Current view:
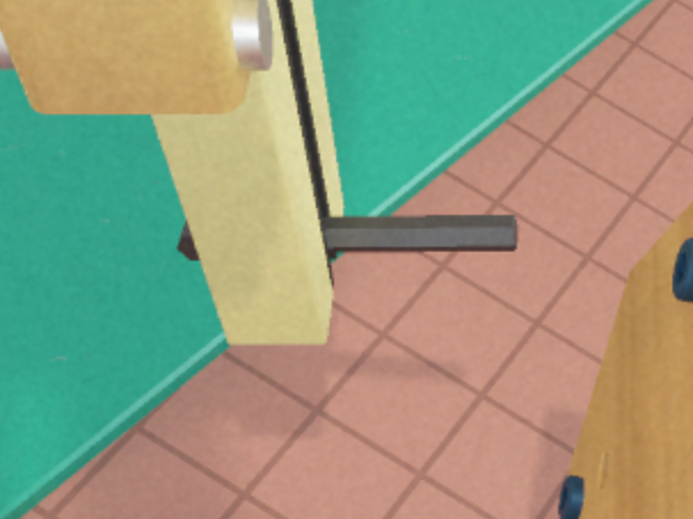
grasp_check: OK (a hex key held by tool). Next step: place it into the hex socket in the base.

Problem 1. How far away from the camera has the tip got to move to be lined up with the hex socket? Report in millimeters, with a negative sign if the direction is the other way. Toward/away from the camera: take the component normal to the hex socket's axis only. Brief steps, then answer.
Tip at [516, 232], hex socket at [603, 471]
Gap along the axis ≈ 10.6 mm
Pushed straight in, it lands at [623, 253]
Its miss has a component of 18.9 px away from the camera
Scale that way ≈ 2.42 px/mm
Offset = 18.9 / 2.42 = 7.8 mm
Answer: -7.8

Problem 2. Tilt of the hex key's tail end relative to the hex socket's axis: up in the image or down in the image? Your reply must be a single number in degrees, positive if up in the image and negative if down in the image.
-10

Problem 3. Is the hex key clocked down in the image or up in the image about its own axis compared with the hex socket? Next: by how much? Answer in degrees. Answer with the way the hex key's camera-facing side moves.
Can't tell exactly from this view: probably between 11° up and 18° down. A closer look or another angle would help.

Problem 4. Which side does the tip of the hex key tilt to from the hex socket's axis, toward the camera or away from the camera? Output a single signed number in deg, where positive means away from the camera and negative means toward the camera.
-15
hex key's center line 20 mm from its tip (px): [308, 235]
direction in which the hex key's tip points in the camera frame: [1.00, 0.01, -0.09]
